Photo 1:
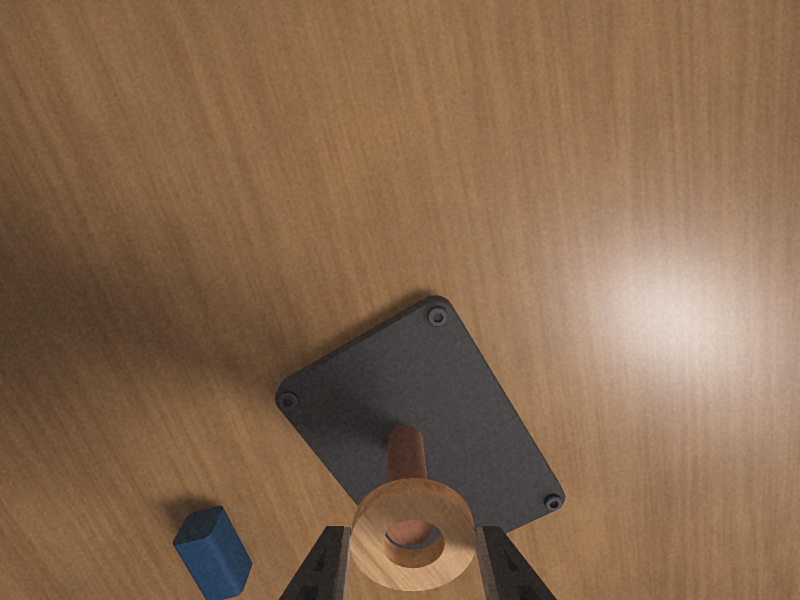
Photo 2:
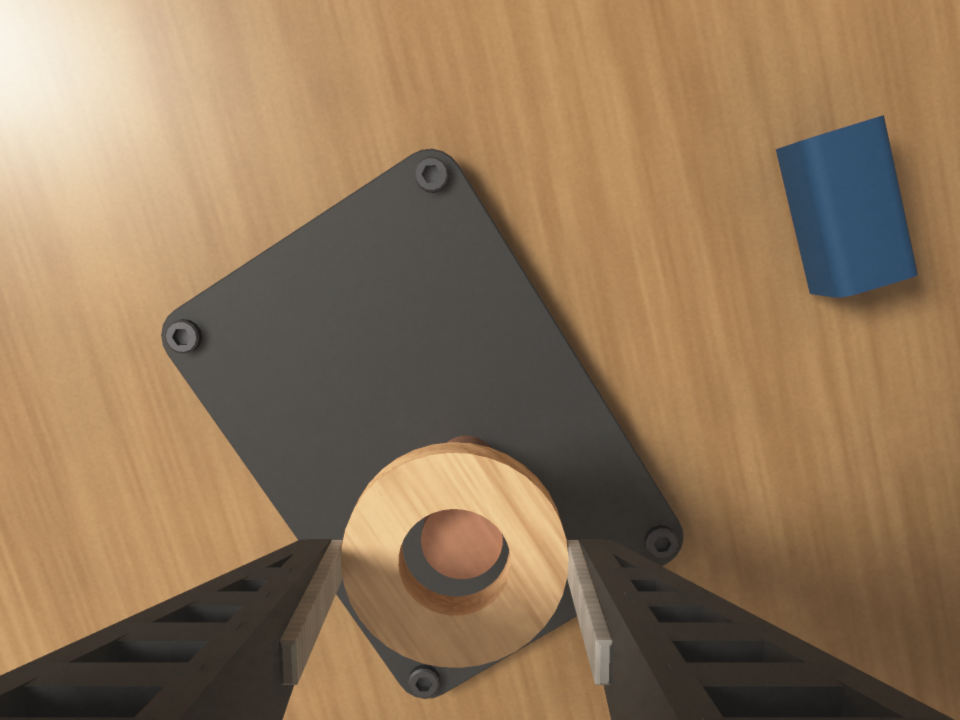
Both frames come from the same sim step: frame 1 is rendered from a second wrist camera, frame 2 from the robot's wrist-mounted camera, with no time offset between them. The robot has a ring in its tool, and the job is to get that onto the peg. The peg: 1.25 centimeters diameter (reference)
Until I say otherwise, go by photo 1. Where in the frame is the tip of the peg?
[409, 528]
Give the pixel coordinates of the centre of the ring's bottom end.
[412, 526]
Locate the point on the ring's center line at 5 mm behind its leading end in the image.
[413, 542]
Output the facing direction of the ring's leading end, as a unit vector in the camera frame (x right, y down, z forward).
[-0.01, -0.31, 0.95]
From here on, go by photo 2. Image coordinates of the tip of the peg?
[461, 540]
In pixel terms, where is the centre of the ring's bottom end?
[456, 546]
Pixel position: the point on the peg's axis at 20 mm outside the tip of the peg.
[457, 604]
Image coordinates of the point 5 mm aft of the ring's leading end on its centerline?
[454, 560]
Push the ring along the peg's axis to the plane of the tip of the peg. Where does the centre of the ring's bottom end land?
[456, 545]
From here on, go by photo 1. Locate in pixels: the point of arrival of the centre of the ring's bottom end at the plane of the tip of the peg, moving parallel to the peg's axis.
[412, 526]
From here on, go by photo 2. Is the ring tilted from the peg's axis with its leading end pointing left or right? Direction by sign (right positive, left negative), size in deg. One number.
0
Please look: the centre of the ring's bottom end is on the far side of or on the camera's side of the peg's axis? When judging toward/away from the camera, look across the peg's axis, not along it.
far side
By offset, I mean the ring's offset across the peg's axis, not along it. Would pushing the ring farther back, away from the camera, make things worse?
Yes
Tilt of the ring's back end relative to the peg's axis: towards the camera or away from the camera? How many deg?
0°
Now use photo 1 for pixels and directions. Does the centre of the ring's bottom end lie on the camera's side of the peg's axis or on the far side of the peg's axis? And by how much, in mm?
camera's side, 1 mm
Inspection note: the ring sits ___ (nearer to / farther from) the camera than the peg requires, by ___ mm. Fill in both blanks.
Nearer to, 1 mm
